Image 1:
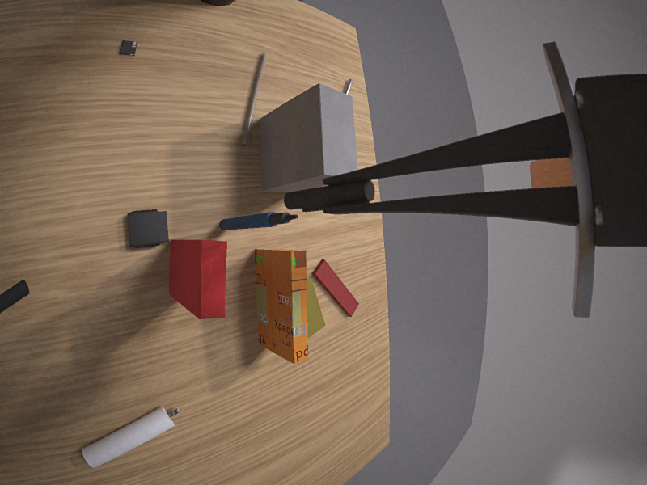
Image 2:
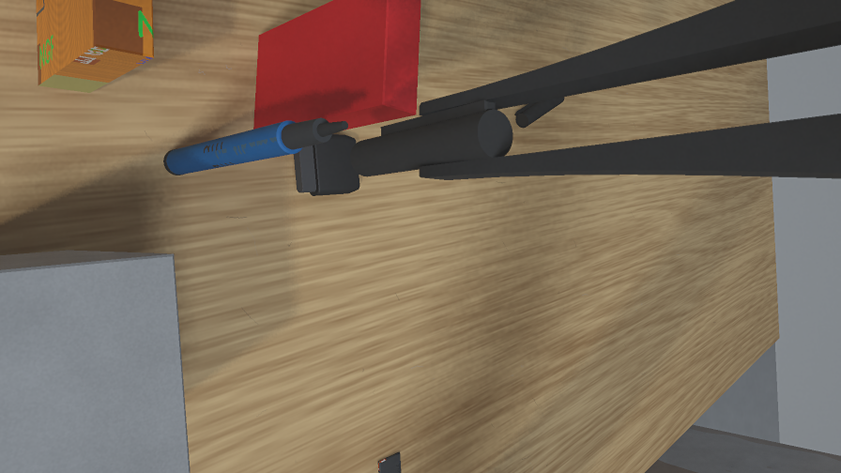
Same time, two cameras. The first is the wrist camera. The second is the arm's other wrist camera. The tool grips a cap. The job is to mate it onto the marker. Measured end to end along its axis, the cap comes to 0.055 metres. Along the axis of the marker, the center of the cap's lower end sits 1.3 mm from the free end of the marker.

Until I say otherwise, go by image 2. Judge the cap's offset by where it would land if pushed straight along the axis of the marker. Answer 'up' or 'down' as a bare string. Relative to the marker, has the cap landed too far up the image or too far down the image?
down

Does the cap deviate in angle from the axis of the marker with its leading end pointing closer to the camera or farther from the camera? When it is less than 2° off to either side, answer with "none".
Farther

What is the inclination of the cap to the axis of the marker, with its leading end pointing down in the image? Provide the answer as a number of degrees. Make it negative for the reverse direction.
1

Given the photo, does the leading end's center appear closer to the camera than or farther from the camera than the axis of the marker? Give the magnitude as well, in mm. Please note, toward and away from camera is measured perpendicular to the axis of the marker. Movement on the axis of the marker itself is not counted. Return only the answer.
Farther, 4.1 mm

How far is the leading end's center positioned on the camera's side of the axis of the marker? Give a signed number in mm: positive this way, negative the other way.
-4.1
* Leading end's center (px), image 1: (289, 200)
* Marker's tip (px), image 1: (296, 216)
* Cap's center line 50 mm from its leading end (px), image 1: (360, 191)
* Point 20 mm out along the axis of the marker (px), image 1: (318, 214)
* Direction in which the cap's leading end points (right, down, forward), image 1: [-0.78, 0.01, 0.62]
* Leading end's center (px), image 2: (365, 158)
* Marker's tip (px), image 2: (345, 125)
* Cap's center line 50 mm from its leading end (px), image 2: (479, 137)
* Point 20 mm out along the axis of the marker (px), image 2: (391, 114)
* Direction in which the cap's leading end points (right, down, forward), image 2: [-0.60, -0.01, 0.80]
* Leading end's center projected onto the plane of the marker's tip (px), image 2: (362, 158)
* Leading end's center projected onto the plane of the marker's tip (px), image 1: (288, 201)

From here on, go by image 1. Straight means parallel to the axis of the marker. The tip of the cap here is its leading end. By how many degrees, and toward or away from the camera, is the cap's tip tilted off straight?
9 degrees, toward the camera.

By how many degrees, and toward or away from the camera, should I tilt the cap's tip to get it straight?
9 degrees, away from the camera.
